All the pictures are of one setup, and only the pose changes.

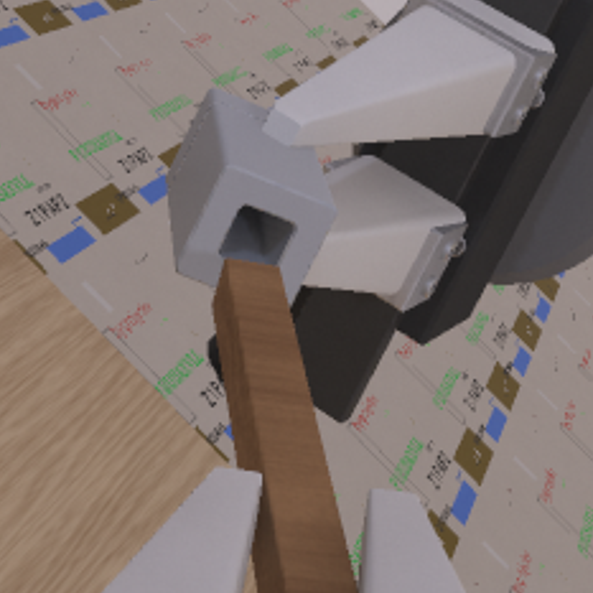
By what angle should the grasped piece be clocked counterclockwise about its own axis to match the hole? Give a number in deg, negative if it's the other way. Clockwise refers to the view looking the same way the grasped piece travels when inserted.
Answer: -11

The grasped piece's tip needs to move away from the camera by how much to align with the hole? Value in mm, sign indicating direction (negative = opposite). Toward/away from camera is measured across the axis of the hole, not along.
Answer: +2

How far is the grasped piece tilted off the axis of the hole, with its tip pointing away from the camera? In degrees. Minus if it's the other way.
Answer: -6
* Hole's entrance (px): x=256, y=241
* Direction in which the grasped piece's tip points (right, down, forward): [-0.19, -0.35, 0.92]

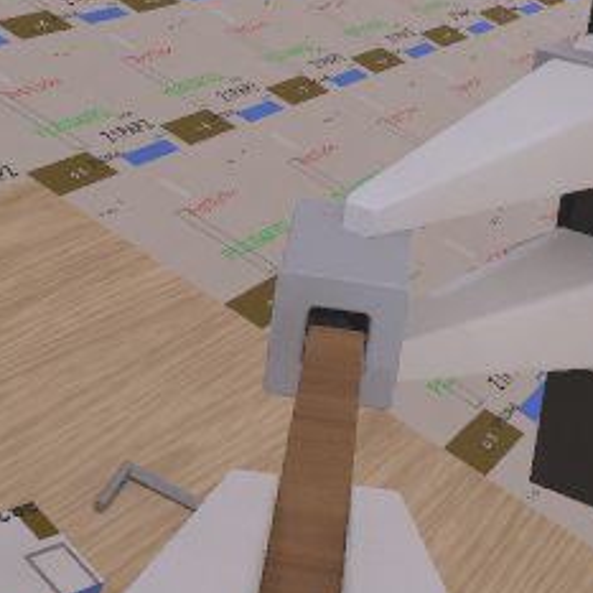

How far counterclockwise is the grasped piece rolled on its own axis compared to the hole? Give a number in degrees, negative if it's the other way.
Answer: 0

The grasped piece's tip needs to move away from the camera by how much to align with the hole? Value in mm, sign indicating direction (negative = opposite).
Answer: 0

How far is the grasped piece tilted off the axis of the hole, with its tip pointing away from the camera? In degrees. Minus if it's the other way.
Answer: 0
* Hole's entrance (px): x=335, y=341
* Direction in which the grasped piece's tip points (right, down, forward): [0.01, -0.16, 0.99]

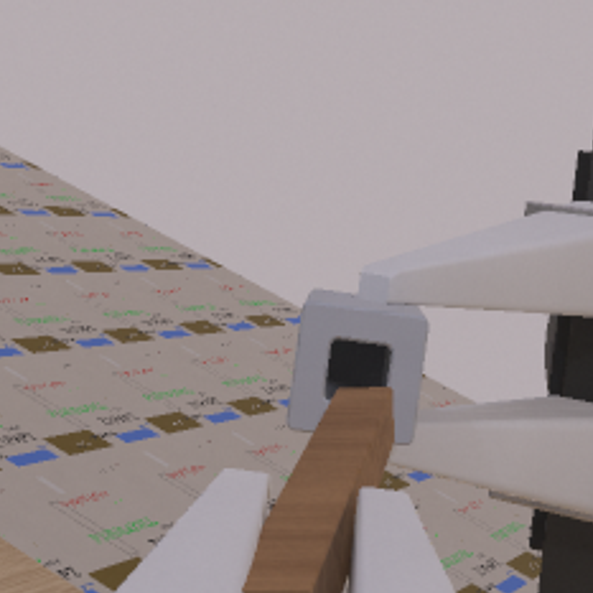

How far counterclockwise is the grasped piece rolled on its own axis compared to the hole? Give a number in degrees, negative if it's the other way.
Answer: +10

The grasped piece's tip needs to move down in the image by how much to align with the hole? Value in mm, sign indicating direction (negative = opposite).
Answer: -4

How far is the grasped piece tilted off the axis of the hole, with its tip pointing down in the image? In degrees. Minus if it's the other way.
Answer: -6
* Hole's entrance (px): x=357, y=373
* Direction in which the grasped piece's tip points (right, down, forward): [0.08, 0.01, 1.00]

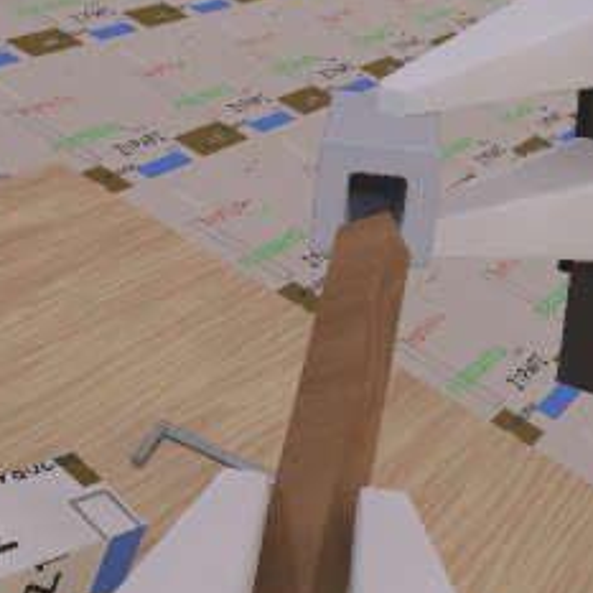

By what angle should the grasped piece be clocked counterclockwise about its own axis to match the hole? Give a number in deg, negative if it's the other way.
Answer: -29

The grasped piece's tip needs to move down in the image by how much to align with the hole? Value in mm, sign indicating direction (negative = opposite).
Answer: +2

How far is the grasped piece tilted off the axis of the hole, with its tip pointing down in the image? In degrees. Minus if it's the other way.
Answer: -21
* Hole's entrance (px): x=375, y=204
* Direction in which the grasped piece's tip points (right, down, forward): [0.11, -0.49, 0.87]

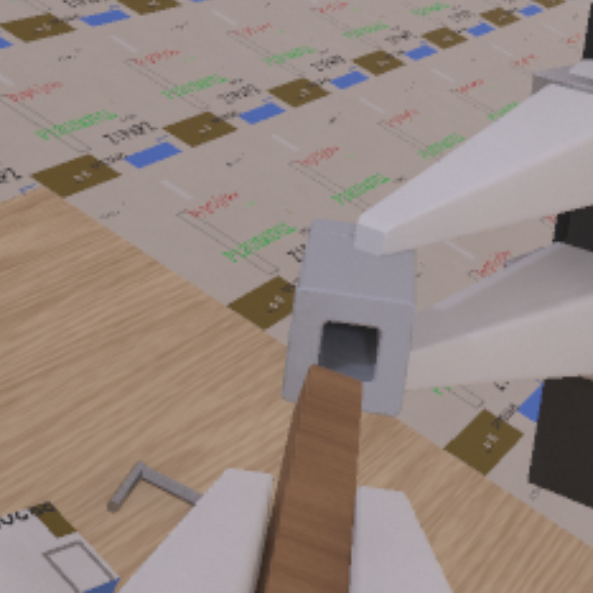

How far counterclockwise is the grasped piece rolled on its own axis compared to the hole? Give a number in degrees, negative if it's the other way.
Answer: -12

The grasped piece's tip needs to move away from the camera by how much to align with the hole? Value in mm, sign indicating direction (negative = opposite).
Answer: +2

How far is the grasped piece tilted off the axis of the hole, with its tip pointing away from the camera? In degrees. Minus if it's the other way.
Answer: +7
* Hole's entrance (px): x=348, y=352
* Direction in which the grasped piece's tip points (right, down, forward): [-0.01, -0.04, 1.00]

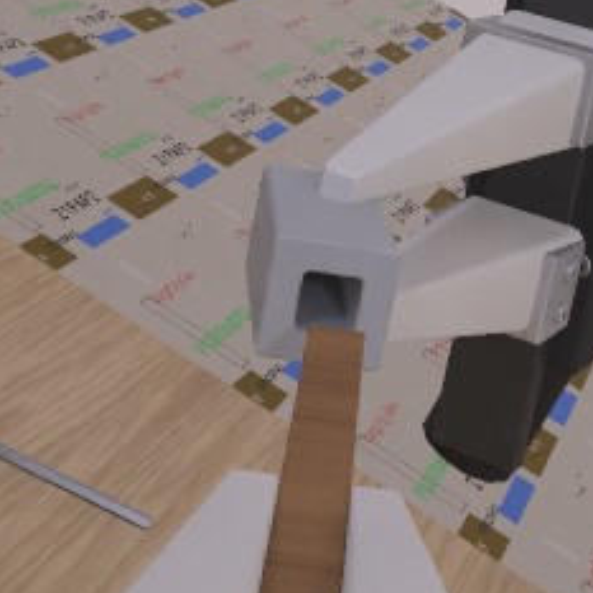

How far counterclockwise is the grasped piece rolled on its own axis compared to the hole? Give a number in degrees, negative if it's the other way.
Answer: +3

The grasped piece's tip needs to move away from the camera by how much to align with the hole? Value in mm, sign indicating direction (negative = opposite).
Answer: -2

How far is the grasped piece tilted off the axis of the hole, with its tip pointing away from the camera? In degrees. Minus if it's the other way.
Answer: +3
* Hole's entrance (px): x=328, y=304
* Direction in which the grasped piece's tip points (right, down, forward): [0.01, -0.16, 0.99]
